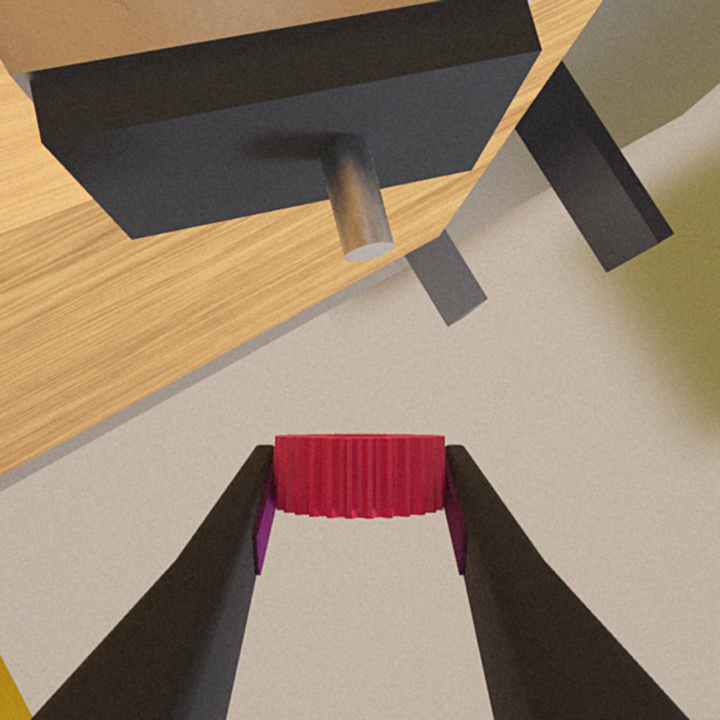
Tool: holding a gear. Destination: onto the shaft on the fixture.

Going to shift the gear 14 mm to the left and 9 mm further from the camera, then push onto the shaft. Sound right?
Not yet. That move goes the wrong way. Tilt the gear's back end 14 degrees to the right, pivoting on its leading end. Shift the gear 14 mm to the right and 9 mm further from the camera. Then slide it straight on.
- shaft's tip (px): (369, 252)
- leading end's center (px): (359, 435)
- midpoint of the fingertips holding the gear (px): (359, 459)
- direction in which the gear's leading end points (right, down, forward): [0.00, -1.00, 0.10]
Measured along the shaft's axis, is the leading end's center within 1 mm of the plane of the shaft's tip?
no
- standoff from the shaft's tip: 47 mm
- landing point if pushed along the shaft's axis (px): (316, 255)
